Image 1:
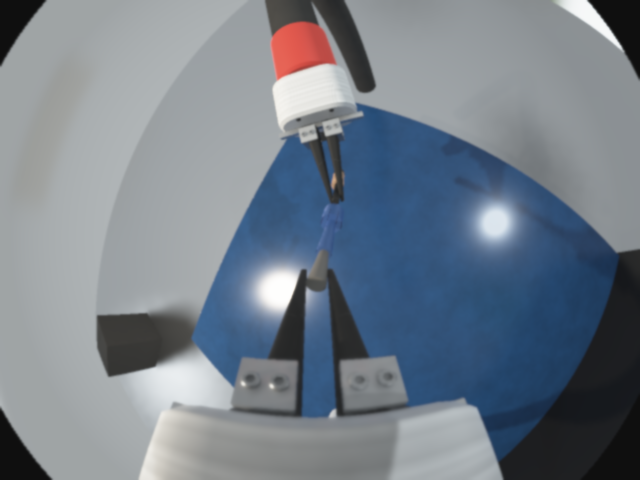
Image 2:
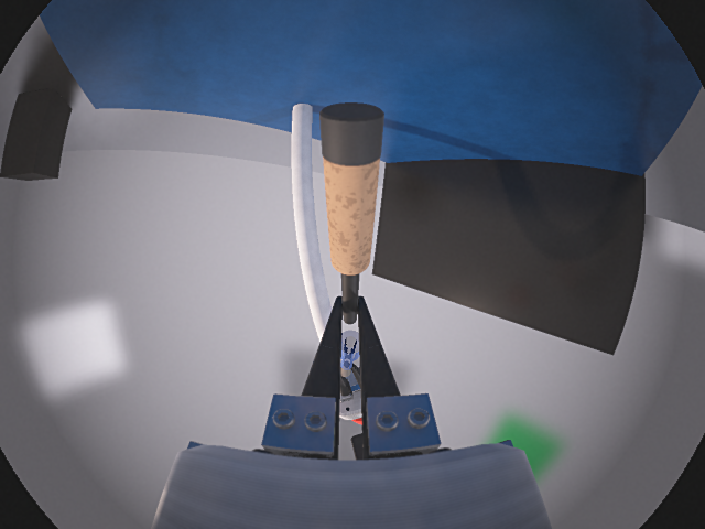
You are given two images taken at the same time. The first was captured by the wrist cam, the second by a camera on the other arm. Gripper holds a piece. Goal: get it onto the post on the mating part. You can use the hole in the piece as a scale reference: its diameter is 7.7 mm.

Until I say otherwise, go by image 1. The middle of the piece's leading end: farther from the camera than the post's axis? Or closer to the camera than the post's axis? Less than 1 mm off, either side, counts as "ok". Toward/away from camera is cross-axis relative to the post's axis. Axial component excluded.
closer

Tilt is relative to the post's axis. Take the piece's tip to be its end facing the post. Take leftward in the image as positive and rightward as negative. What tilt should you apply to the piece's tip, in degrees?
3°

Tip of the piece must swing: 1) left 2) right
1

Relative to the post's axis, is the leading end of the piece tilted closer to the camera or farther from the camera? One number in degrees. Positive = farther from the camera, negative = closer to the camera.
-1

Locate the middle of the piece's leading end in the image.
(334, 212)

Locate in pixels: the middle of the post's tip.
(335, 201)

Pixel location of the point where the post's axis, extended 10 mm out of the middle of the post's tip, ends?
(335, 205)

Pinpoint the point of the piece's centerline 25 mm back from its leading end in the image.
(330, 227)

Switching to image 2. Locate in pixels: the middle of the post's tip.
(349, 318)

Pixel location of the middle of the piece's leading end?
(350, 341)

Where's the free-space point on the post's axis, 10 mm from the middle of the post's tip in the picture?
(349, 326)

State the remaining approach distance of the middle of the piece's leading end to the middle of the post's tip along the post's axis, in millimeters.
29.8 mm

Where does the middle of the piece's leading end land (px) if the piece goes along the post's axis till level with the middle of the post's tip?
(351, 322)

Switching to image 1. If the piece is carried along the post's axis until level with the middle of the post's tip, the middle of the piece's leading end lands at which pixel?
(335, 199)
